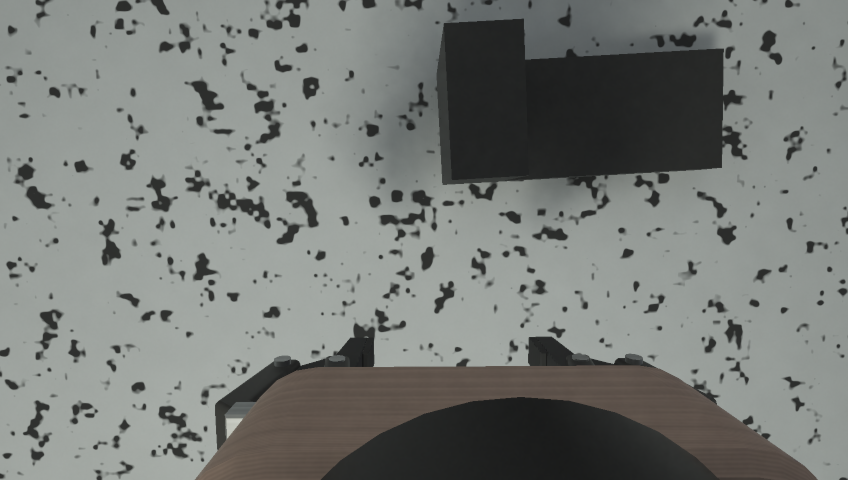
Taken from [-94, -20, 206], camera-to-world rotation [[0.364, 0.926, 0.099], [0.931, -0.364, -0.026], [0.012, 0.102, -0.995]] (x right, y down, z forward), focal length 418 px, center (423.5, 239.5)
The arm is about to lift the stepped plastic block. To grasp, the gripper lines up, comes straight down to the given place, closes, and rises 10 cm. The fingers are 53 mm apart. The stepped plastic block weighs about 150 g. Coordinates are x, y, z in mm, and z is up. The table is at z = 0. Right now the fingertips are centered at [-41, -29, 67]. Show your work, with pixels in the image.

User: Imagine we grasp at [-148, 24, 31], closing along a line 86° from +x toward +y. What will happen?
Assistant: Open fingertips: [408, 51] and [535, 10]
Their height above the table: 31 mm
Way in: clear.
The fingers overlap it by 29 mm from their tips.
They only catch its edge, so the first finger pushes it aside.
Answer: A finger catches its edge, and pushes it aside.
